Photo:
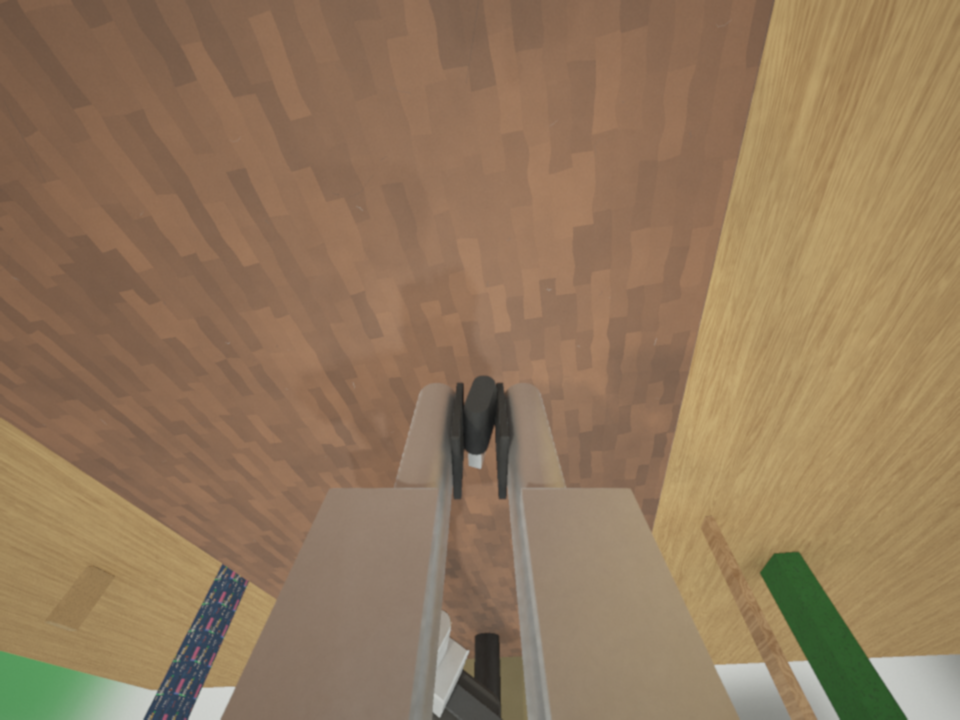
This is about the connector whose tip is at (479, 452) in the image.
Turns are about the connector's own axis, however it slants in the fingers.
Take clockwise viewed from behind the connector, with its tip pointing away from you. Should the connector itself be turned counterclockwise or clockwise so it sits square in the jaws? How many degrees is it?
15.6° counterclockwise
